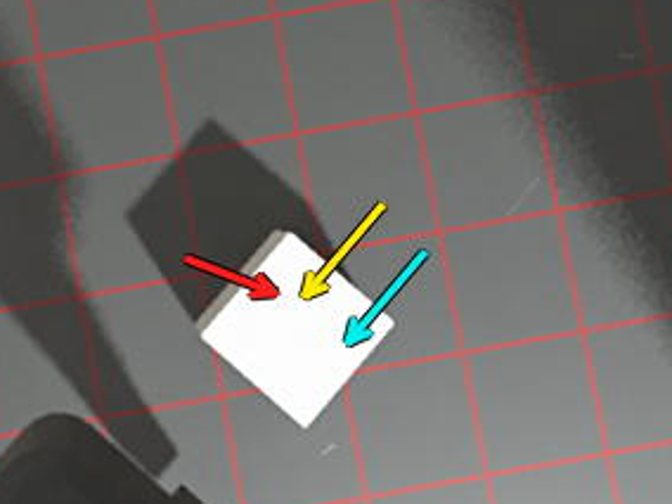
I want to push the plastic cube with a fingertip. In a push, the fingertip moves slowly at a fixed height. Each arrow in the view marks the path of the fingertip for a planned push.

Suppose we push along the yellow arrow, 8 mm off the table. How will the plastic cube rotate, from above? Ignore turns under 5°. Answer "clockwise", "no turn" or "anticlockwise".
no turn
